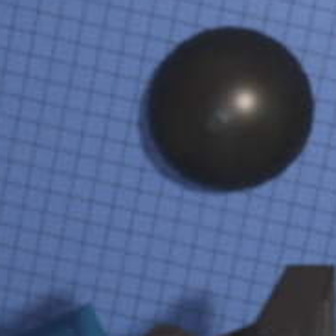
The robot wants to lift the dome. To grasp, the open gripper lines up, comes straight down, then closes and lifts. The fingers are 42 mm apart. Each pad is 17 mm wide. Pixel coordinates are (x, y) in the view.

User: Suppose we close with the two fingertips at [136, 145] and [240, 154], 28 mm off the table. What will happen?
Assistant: A finger hits the dome on the way in.
